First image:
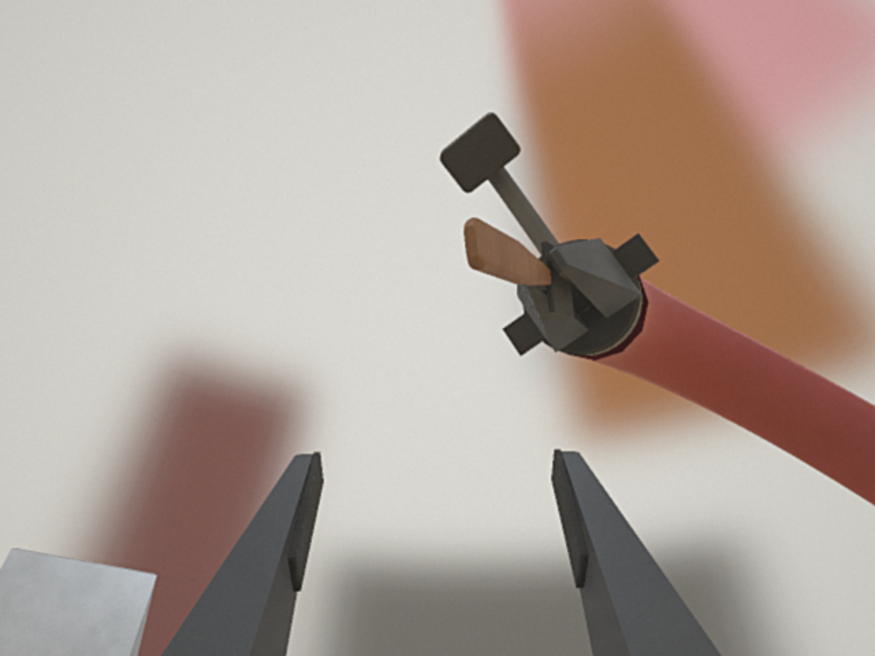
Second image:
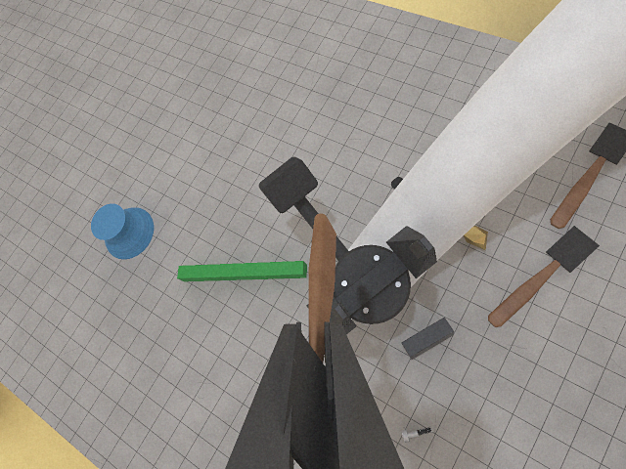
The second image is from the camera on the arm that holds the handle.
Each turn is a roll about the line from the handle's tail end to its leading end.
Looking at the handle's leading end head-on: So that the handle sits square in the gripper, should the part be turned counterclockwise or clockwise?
counterclockwise

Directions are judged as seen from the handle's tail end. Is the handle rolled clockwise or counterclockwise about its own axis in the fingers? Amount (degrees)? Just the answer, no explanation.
counterclockwise, 27.4°

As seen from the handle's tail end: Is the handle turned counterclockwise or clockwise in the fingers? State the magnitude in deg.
counterclockwise, 27.4°
